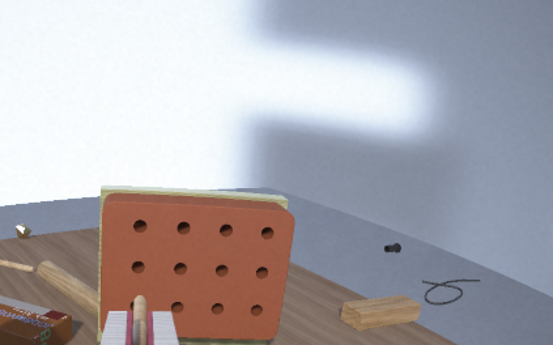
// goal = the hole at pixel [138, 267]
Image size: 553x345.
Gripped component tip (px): (140, 299)
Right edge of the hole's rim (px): (144, 266)
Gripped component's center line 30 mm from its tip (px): (139, 332)
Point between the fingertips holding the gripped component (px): (139, 340)
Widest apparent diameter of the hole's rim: 13 px
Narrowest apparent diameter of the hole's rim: 12 px
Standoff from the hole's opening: 62 mm
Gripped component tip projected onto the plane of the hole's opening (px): (136, 252)
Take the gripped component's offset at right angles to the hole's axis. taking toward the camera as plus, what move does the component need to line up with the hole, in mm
-8 mm
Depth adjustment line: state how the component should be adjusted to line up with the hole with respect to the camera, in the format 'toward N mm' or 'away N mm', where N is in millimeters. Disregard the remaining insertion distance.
away 8 mm
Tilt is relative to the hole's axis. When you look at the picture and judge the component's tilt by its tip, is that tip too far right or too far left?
The tip is too far right.
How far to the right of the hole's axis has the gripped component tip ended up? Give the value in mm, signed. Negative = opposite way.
0
